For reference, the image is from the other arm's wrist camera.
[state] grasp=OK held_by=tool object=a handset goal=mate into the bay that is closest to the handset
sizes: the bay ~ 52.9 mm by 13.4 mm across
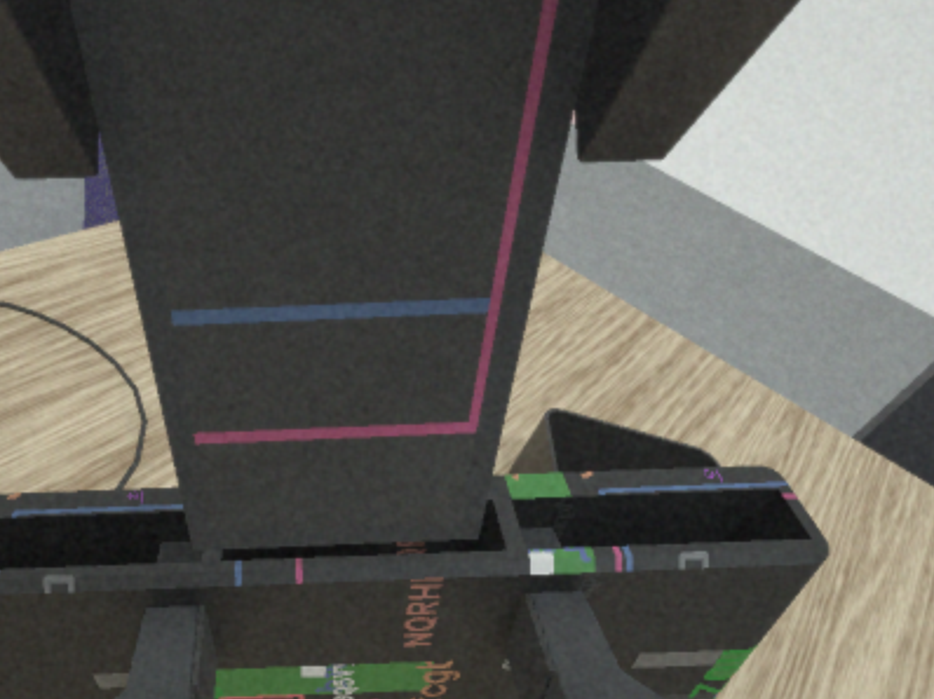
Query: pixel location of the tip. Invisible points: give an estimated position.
x=334, y=531
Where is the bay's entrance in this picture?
x=361, y=529
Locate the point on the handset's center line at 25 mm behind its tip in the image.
x=334, y=412
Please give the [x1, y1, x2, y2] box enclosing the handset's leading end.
[198, 512, 472, 549]
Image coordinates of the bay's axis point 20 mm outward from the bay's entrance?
x=365, y=449
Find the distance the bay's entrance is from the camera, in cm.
13.8 cm
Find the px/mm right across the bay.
5.2
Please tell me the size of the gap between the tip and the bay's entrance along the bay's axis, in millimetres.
11.6
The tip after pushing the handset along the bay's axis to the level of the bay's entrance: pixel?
x=334, y=574
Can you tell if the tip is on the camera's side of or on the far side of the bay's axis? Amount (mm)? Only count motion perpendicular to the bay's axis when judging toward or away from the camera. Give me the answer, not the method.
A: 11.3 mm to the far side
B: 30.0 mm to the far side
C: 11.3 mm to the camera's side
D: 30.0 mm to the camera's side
C
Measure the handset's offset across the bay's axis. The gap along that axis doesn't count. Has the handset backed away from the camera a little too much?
No
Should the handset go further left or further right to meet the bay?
right
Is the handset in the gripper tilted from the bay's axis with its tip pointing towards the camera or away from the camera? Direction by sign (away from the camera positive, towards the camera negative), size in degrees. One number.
0
